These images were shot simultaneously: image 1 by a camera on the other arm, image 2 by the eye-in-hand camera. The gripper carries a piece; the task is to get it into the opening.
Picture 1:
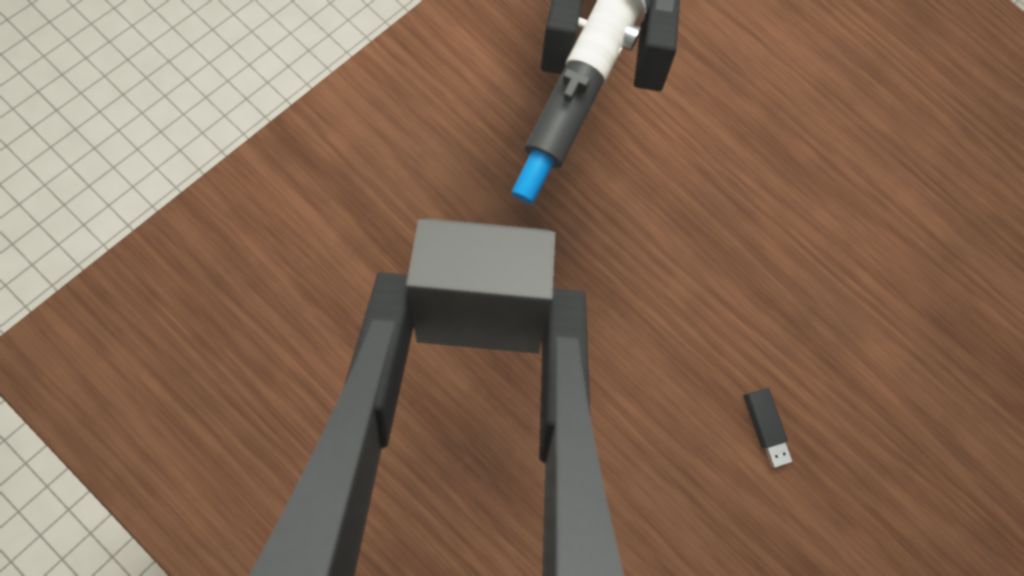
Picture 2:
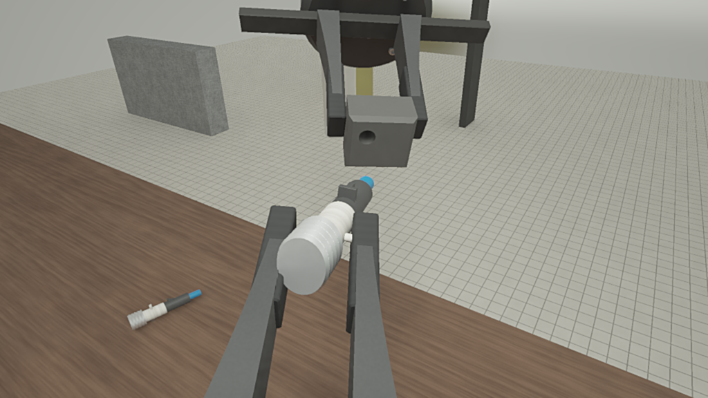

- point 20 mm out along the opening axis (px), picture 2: [371, 168]
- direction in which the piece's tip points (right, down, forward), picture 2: [0.27, -0.34, 0.90]
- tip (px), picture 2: [366, 183]
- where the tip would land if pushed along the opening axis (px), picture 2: [362, 152]

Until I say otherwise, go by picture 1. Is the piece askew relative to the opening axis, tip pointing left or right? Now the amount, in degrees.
left, 21°

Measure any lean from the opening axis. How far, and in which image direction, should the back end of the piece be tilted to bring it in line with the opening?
21° to the left

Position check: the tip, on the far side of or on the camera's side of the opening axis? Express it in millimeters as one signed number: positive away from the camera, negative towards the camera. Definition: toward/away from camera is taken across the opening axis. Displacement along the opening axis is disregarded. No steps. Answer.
8

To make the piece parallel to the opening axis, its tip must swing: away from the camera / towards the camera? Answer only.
towards
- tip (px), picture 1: [522, 198]
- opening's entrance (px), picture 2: [367, 137]
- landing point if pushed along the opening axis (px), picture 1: [516, 265]
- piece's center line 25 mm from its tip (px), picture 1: [566, 110]
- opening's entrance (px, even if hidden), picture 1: [513, 246]
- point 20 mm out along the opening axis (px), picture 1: [519, 175]
